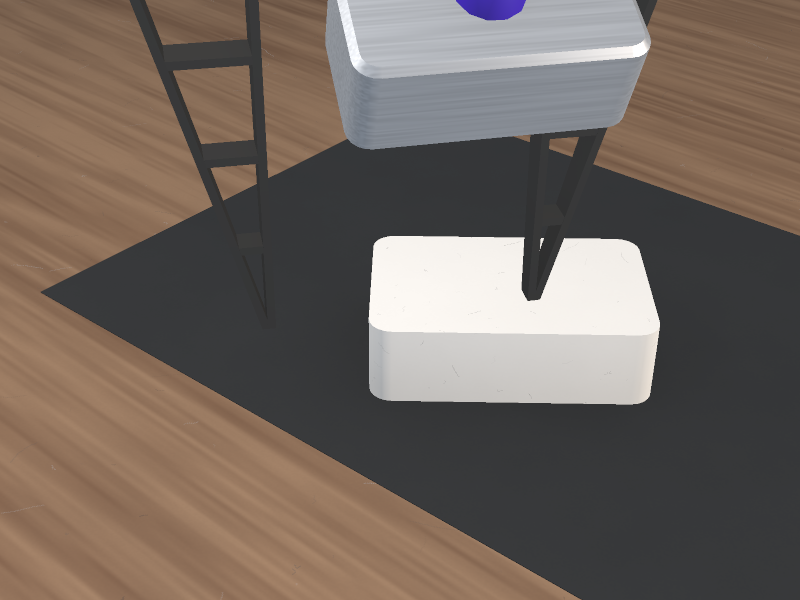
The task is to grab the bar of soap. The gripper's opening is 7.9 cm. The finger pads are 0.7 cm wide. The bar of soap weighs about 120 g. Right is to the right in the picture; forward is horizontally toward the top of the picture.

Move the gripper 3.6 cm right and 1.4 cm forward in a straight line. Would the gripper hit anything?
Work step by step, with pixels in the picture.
Path of the gripper's tip: (401, 308) to (513, 284)
Height above the table: 3.8 cm to 3.8 cm
Nothing is in the way.
Answer: No
